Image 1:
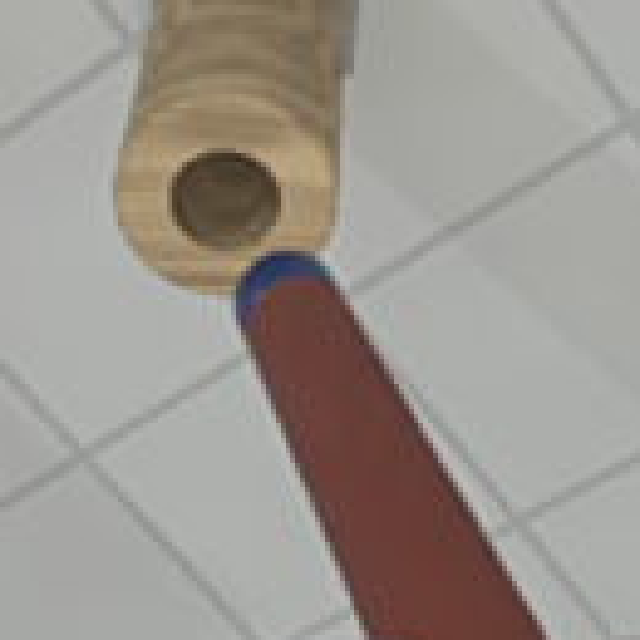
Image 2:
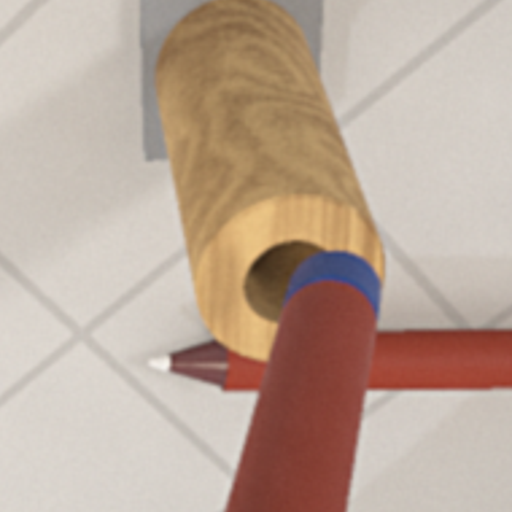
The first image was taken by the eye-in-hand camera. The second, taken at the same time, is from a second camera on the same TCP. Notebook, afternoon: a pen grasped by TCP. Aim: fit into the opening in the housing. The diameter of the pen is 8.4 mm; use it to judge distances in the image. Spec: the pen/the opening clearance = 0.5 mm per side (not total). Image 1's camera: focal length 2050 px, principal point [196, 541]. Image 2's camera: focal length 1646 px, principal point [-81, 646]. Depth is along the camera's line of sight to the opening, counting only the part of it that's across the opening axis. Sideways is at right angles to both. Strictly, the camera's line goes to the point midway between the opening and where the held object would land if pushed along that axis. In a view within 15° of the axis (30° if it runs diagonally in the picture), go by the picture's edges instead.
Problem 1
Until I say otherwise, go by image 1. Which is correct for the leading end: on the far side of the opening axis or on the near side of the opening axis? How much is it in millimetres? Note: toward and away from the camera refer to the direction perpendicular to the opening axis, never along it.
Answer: Far side, 2.0 mm
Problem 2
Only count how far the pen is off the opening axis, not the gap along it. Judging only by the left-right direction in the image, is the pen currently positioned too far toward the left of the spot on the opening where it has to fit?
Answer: No
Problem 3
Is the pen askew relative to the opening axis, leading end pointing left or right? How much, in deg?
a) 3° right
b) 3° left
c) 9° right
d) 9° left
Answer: d
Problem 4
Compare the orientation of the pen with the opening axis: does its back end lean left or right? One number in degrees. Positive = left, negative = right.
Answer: -9
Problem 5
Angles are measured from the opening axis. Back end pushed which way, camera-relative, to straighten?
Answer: Away from the camera.
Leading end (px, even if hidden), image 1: [283, 298]
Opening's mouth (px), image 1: [224, 201]
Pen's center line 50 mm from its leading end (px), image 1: [405, 542]
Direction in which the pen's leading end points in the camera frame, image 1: [-0.10, -0.39, 0.92]
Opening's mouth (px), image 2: [290, 282]
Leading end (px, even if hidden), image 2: [335, 290]
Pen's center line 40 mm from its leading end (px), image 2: [291, 488]
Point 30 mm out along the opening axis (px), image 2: [339, 458]
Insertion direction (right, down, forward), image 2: [0.03, -0.67, 0.74]
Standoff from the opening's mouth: 11.4 mm
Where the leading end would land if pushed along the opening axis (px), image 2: [316, 230]
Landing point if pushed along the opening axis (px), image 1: [289, 229]
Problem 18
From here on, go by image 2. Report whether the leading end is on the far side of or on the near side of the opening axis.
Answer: Near side
